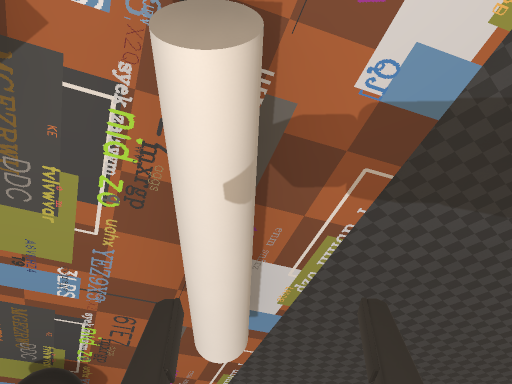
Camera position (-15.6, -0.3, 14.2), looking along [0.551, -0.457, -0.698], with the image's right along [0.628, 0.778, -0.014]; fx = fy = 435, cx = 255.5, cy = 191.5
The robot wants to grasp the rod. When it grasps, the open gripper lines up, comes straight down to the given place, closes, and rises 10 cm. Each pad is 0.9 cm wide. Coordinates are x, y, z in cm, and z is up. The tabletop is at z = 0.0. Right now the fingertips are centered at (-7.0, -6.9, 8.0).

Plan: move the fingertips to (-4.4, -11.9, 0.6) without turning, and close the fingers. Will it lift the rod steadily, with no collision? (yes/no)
yes

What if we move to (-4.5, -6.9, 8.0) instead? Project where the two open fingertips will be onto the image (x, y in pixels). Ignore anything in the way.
(239, 337) and (399, 338)

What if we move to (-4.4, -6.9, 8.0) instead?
(242, 339) and (401, 339)

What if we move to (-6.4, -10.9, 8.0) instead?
(110, 351) and (259, 351)

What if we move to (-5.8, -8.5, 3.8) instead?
(189, 230) and (318, 230)

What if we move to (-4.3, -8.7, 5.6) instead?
(208, 291) and (341, 291)

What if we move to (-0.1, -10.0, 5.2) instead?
(253, 334) and (364, 334)

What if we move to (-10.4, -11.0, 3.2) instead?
(50, 181) and (187, 179)

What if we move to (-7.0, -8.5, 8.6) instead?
(138, 341) and (310, 342)
